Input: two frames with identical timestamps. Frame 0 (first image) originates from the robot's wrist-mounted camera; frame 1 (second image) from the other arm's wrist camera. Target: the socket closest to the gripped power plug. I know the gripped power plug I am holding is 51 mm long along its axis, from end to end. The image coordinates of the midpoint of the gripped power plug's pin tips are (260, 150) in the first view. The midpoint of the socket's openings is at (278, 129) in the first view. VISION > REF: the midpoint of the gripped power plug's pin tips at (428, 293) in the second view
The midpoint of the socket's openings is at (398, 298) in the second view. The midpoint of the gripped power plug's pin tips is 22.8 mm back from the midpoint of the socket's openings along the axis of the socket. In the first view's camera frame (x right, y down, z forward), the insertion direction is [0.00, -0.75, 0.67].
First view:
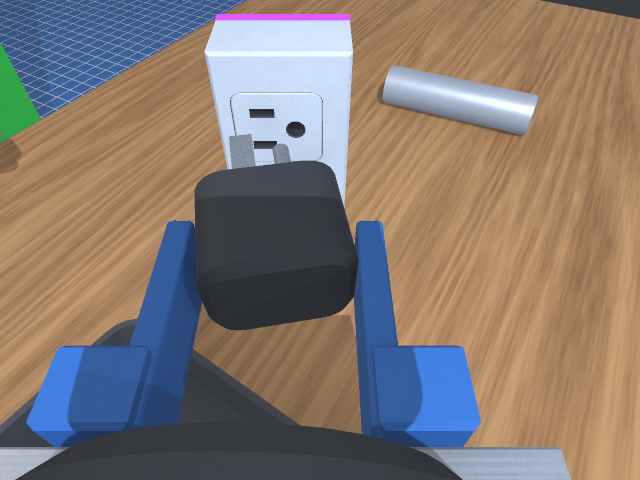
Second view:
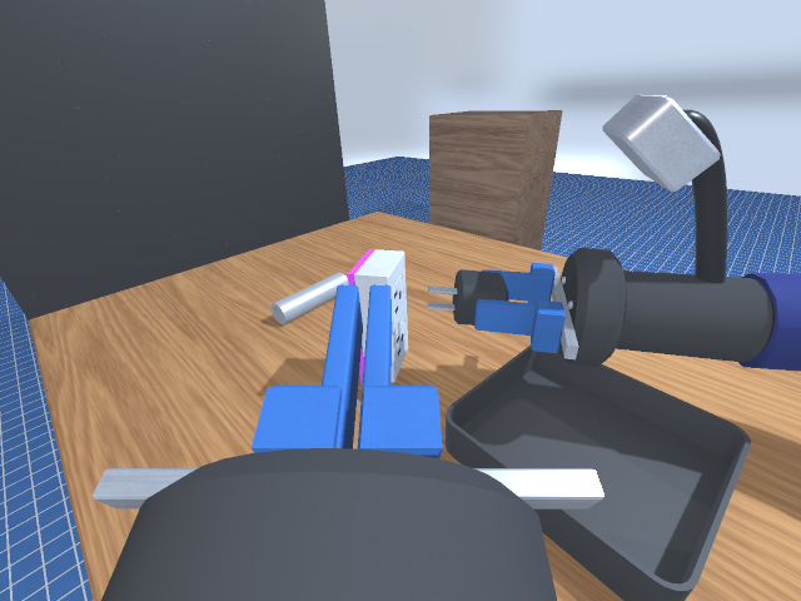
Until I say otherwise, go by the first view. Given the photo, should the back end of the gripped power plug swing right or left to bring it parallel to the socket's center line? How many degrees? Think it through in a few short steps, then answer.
Tip at (260, 150)
50 mm back along its center line: (282, 298)
If it were straight, that would be at (240, 289)
The difference has a component of 42.8 px right
At about 4.42 px/mm, that's 42.8 / 4.42 = 9.7 mm
Its back end leans asin(9.7 / 50) = 11° that way, so its tip points left
Final answer: Left, 11°

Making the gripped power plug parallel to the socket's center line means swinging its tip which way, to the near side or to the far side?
Far side

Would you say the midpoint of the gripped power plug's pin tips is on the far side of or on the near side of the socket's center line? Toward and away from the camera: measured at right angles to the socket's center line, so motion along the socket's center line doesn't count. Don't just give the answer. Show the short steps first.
The first view: tip at (260, 150), socket at (278, 129)
The second view: tip at (428, 293), socket at (398, 298)
Let g be the gap along the axis, d the offset away from the first view's camera, and s the offset to the right in the first view
s ≈ -4.8 mm
In the first view it looks 6.7 mm out along the axis: 0.57 g + 0.82 d + 0.02 s = 6.7
In the second view it looks 20.3 mm out along the axis: 0.97 g + 0.08 d + 0.23 s = 20.3
Solving: g = 22.7 mm, d = -7.5 mm
Final answer: Near side
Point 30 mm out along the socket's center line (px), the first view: (272, 188)
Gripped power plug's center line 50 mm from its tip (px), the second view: (501, 299)
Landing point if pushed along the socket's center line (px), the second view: (396, 290)
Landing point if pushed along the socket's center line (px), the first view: (266, 108)

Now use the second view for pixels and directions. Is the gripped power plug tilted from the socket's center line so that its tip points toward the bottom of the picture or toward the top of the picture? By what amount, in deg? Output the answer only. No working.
0°
